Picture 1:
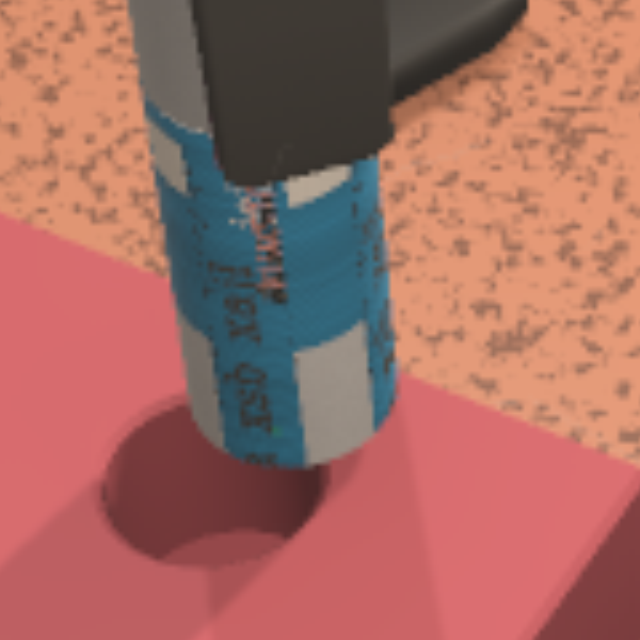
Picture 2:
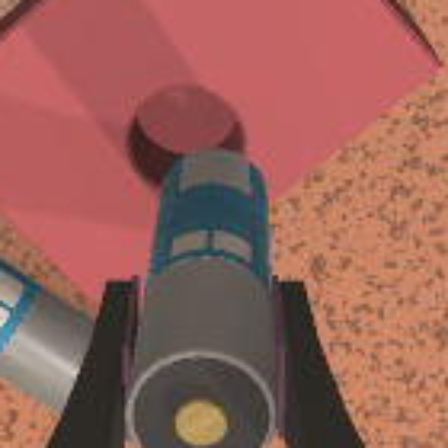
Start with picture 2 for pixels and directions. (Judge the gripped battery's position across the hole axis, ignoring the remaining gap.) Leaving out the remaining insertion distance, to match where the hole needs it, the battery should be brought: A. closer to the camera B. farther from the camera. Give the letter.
A
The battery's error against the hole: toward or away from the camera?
Away
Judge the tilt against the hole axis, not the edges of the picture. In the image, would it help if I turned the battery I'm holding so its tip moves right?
No
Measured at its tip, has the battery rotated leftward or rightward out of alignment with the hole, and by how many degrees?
Rightward, 2°
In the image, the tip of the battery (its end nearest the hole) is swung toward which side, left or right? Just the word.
right
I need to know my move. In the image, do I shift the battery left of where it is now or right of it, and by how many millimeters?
Left of it, 4.8 mm
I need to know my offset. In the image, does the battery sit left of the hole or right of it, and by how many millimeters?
Right of it, 4.8 mm
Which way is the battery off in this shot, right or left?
It's off to the right.
